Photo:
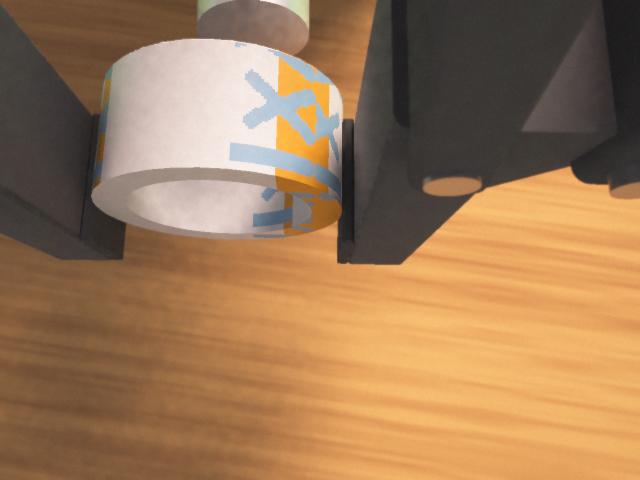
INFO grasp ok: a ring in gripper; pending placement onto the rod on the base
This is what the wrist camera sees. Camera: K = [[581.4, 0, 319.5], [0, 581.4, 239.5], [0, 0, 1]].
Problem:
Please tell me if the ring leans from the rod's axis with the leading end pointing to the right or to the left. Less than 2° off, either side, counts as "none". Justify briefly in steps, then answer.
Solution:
Leading end at (226, 104)
10 mm back along its center line: (223, 167)
If it were straight, that would be at (224, 167)
The difference has a component of 1.7 px to the left
At about 7.02 px/mm, that's 1.7 / 7.02 = 0.2 mm
Its tail end leans asin(0.2 / 10) = 1° that way, so its leading end points to the right
Final answer: none
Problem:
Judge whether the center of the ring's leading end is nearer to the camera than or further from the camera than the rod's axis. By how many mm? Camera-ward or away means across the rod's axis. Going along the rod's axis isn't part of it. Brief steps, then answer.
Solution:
Leading end at (226, 104), rod at (253, 34)
Gap along the axis ≈ 11.3 mm
Pushed straight on, it lands at (228, 35)
Its miss has a component of 3.3 px further from the camera
Scale that way ≈ 3.69 px/mm
Offset = 3.3 / 3.69 = 0.9 mm
Final answer: further, 0.9 mm
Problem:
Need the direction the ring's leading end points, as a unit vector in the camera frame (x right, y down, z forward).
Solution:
[0.01, -0.97, 0.24]
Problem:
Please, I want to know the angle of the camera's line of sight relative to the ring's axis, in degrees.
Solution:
64°
